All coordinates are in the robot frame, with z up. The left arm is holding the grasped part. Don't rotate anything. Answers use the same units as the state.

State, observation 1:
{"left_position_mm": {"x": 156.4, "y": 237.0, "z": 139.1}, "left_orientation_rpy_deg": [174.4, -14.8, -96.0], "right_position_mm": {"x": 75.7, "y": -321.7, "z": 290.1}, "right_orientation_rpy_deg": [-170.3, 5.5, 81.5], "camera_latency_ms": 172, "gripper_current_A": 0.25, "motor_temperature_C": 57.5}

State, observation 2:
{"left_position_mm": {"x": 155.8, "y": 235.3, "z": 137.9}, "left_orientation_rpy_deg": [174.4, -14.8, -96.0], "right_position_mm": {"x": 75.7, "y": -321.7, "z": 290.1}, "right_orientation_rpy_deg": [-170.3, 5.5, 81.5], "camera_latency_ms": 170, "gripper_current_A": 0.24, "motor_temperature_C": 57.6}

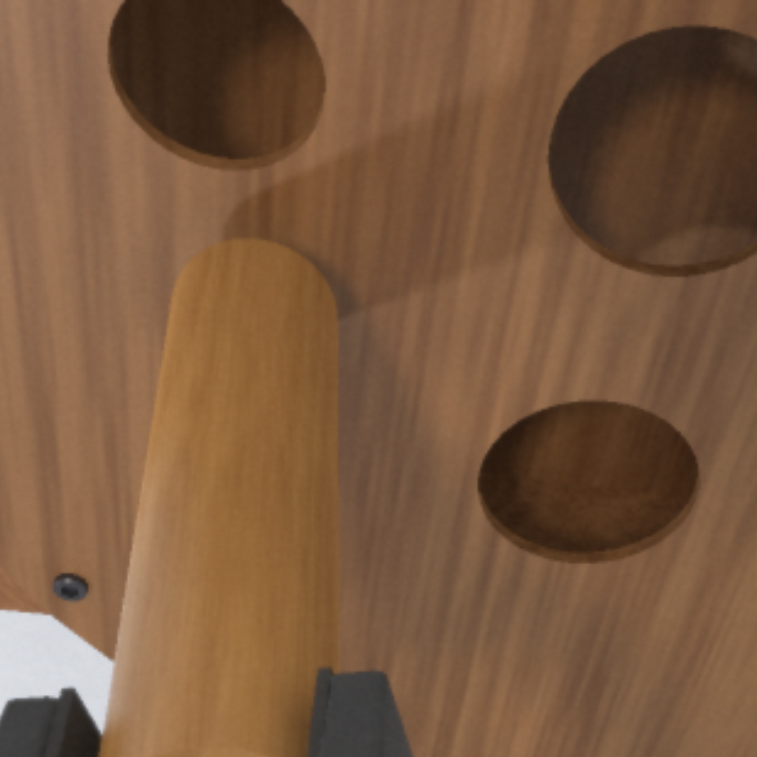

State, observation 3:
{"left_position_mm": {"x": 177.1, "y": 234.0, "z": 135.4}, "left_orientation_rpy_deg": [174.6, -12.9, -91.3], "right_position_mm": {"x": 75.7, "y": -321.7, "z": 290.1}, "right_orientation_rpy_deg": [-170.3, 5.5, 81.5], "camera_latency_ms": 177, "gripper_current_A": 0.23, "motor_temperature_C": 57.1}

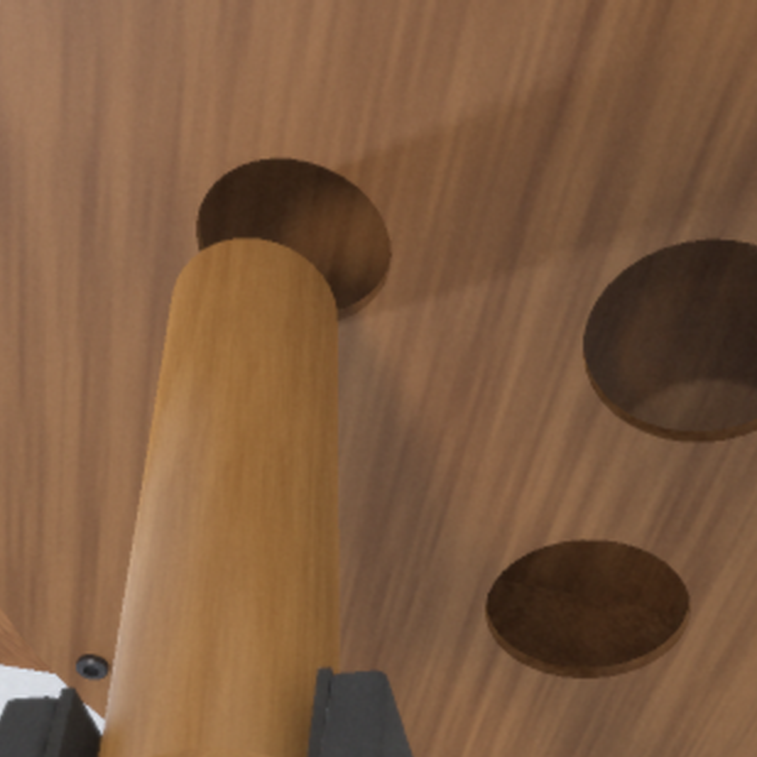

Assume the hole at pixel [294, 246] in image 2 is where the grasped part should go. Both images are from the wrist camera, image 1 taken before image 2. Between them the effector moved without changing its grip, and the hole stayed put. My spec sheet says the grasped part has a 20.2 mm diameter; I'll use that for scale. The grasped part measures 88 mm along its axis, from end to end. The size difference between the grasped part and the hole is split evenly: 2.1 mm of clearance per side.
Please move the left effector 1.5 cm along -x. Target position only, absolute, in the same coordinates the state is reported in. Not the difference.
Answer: {"x": 162.1, "y": 234.0, "z": 135.4}

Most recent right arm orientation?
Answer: [-170.3, 5.5, 81.5]

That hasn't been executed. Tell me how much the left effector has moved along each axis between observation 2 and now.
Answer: {"x": 21.3, "y": -1.3, "z": -2.5}

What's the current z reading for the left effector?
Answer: 135.4
